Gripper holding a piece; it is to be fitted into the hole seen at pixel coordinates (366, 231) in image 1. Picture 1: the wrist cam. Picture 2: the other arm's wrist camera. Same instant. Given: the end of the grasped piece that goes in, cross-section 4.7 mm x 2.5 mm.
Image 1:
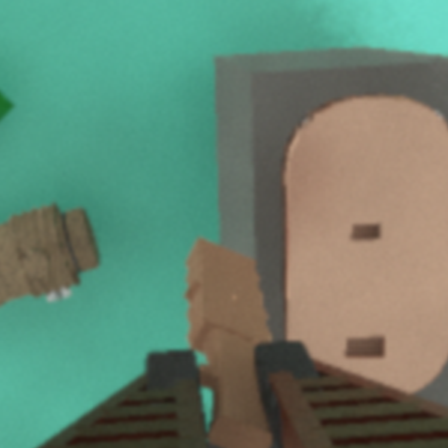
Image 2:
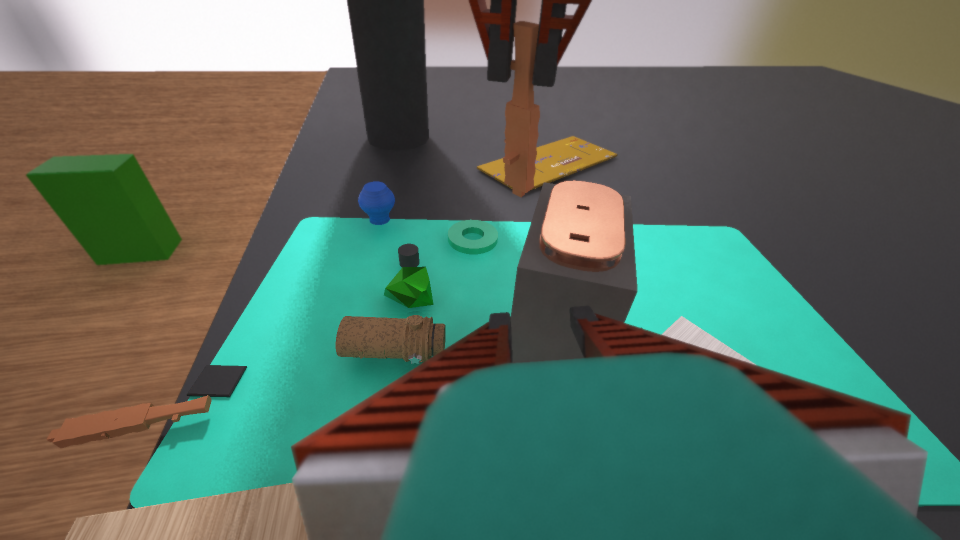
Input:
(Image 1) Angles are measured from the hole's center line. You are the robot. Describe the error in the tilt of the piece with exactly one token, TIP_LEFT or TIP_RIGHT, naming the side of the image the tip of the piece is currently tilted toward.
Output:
TIP_RIGHT
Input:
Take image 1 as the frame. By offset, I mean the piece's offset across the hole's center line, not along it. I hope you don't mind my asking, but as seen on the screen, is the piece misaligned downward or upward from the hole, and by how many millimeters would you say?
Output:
Downward, 4 mm
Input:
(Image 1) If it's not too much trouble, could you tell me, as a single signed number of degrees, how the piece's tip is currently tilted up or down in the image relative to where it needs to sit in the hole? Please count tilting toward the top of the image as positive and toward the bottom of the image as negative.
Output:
+8.1°
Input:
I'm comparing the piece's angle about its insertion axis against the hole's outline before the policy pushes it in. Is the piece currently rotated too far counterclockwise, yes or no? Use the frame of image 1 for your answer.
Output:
No.
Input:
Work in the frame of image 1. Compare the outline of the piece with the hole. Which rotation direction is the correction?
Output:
Counterclockwise
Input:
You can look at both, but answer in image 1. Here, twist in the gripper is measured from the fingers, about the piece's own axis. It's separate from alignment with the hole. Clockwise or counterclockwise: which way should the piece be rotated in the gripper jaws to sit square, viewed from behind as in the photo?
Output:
Counterclockwise
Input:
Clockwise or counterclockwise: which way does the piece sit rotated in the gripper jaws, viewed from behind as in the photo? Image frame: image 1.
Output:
Clockwise
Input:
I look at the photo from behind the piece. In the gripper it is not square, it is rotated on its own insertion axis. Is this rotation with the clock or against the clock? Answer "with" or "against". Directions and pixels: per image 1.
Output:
with
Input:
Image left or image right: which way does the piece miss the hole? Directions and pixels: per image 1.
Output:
Image left
